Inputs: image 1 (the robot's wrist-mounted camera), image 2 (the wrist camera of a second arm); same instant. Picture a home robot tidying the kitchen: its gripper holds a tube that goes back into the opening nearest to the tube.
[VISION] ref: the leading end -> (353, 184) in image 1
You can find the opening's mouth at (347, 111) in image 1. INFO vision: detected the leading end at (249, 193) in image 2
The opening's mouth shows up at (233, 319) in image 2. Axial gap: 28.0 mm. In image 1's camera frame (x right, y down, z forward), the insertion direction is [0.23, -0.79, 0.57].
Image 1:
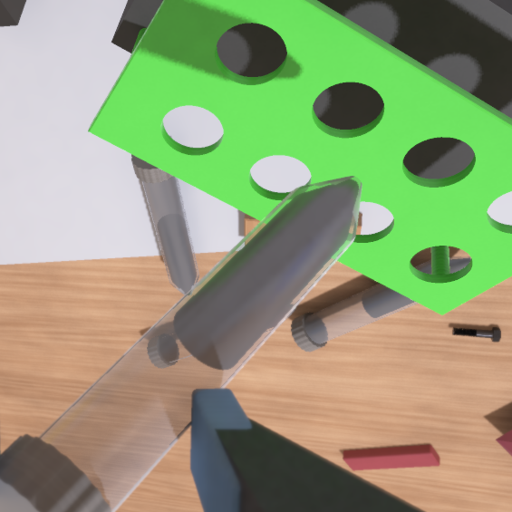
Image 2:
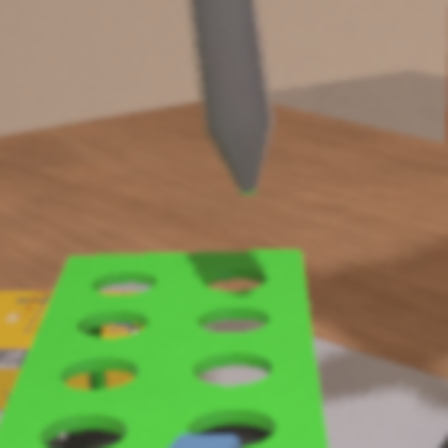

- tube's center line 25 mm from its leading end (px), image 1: (289, 251)
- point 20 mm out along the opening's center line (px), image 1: (343, 170)
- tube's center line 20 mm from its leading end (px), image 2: (235, 102)
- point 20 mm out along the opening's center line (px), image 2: (230, 231)
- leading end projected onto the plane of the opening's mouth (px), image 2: (252, 318)
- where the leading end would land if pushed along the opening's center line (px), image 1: (358, 97)
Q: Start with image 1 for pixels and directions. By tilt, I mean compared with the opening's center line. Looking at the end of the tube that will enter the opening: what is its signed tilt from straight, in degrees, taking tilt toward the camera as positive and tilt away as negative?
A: -10.0°
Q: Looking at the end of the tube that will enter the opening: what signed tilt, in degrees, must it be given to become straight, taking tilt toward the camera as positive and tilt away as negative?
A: 10.0°
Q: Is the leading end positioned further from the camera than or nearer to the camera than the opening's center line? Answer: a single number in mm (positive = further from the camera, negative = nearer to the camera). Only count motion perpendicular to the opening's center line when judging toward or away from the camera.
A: -3.6
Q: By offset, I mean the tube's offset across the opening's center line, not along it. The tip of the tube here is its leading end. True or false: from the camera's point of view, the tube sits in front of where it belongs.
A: True
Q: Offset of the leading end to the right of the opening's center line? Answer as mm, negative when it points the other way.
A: 2.1
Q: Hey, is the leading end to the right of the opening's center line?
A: yes
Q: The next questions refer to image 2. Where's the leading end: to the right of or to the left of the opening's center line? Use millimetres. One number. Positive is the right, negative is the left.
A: 4.2
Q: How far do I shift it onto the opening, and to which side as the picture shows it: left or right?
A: 4.2 mm to the left
